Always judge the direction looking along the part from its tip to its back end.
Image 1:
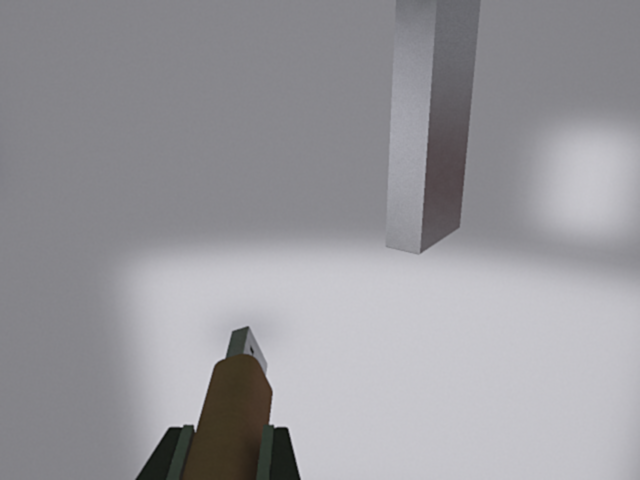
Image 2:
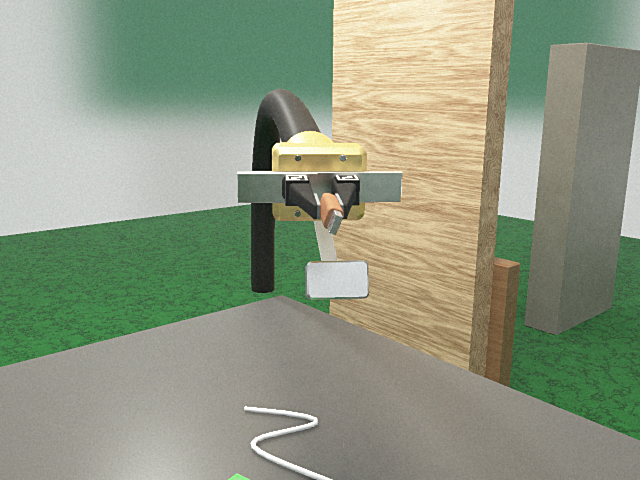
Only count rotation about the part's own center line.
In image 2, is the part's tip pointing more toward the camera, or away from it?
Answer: toward

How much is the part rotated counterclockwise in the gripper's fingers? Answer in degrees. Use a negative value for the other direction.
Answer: -20

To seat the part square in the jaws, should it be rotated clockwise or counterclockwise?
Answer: counterclockwise
